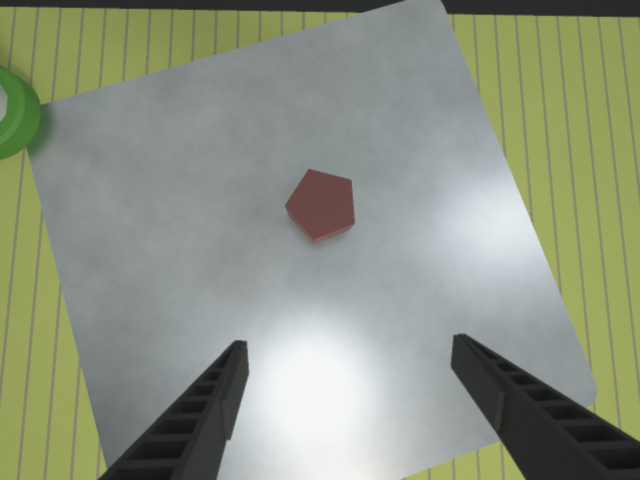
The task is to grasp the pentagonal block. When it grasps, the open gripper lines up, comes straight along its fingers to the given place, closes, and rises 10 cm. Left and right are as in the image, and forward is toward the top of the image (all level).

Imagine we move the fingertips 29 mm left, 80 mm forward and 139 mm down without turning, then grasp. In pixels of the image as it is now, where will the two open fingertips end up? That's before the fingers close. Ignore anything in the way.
(248, 221) and (345, 219)

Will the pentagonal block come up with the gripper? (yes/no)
no

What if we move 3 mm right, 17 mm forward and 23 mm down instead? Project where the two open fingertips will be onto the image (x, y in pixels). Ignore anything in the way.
(264, 308) and (435, 304)

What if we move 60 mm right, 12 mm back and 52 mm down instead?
(369, 353) and (514, 349)

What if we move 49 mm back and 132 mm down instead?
(278, 377) and (383, 374)
